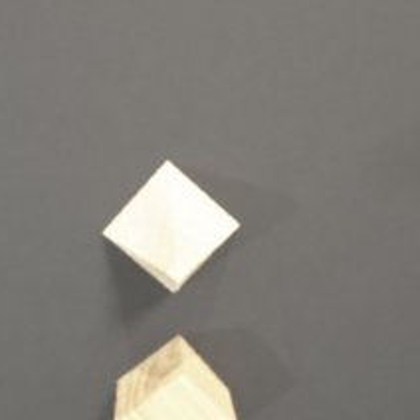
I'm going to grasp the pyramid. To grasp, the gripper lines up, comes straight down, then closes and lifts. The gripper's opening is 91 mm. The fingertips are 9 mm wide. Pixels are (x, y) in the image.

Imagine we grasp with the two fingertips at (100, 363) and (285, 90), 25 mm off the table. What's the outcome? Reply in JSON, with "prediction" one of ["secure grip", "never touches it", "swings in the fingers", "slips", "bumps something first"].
{"prediction": "secure grip"}
